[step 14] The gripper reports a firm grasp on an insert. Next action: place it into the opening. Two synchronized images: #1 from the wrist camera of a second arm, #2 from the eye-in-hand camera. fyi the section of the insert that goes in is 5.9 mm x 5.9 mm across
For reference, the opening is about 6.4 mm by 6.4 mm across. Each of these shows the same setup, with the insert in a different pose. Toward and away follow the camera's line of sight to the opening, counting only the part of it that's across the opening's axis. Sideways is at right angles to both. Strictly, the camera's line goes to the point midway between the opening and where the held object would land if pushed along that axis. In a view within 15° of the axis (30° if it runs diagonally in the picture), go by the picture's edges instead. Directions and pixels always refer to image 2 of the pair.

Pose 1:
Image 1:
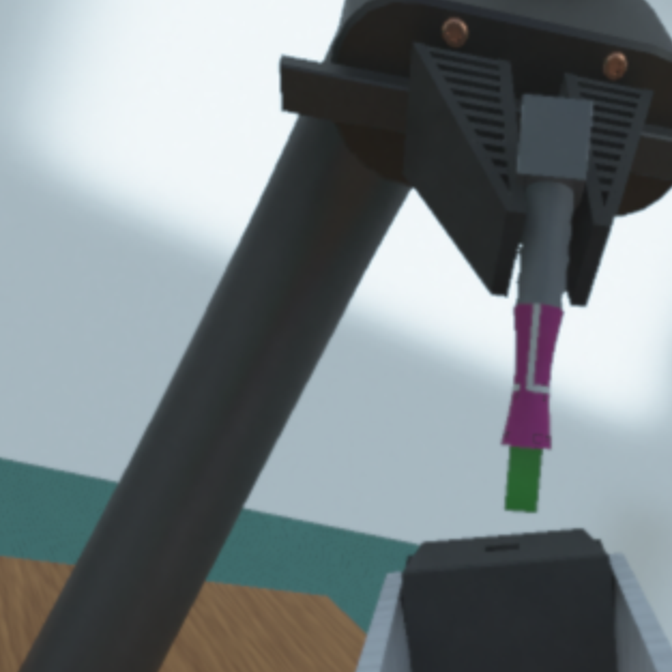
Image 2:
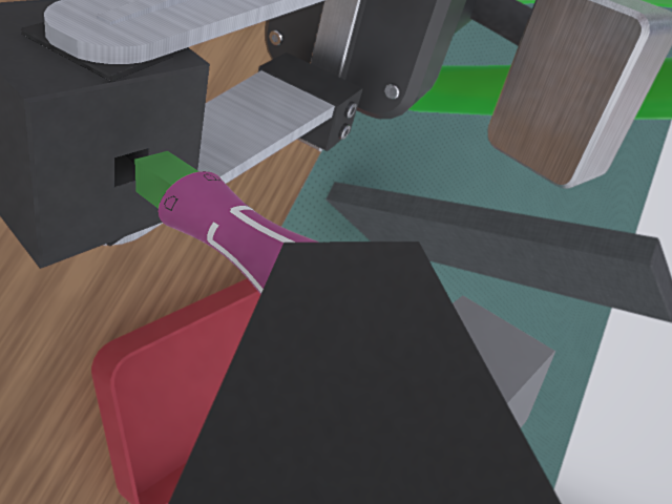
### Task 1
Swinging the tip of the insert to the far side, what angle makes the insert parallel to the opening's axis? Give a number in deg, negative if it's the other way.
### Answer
-8
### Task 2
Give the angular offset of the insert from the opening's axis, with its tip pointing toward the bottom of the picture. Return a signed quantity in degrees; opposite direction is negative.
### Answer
6
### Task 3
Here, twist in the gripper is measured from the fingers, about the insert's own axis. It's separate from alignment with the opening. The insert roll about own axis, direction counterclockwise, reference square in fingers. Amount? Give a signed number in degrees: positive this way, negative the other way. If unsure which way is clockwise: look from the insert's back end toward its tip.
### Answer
-11
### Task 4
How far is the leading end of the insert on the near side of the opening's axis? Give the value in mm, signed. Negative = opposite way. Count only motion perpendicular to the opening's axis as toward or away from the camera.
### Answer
3.4

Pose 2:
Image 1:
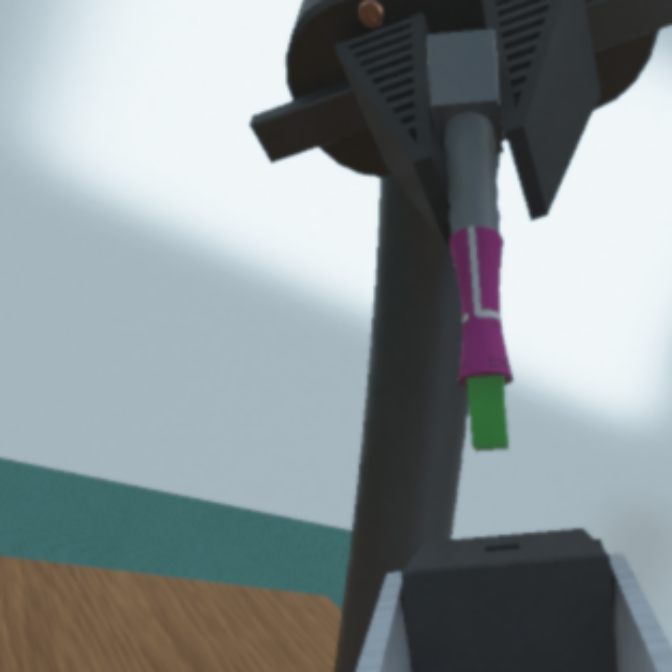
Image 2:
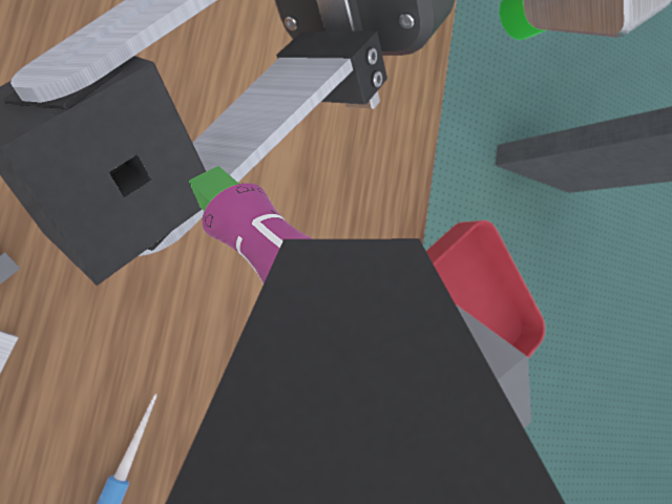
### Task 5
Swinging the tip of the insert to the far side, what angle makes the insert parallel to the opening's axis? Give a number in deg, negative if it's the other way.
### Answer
-5
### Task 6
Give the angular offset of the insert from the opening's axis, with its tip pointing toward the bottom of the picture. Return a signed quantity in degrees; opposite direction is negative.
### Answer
-8
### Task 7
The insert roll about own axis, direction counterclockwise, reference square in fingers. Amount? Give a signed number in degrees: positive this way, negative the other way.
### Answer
9
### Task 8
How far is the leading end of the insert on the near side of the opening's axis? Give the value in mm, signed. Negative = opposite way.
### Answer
-3.4

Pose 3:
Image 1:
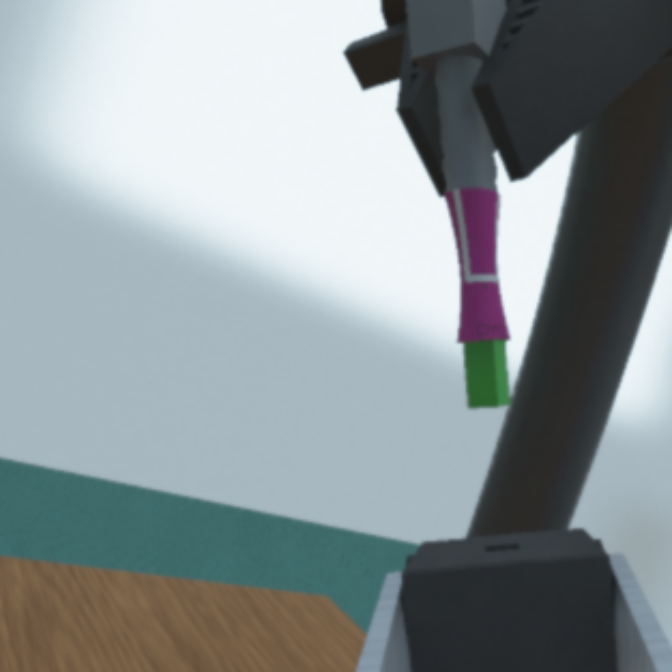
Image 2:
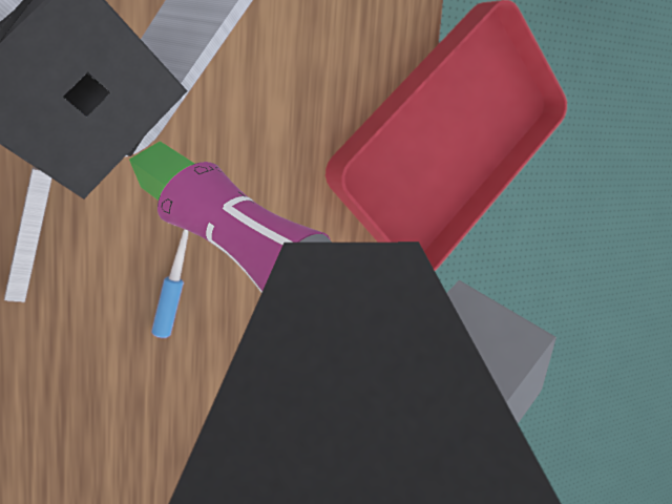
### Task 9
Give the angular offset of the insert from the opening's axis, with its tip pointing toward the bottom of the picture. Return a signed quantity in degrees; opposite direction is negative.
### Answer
4
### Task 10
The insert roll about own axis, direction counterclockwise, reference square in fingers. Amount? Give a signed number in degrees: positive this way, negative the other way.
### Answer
7
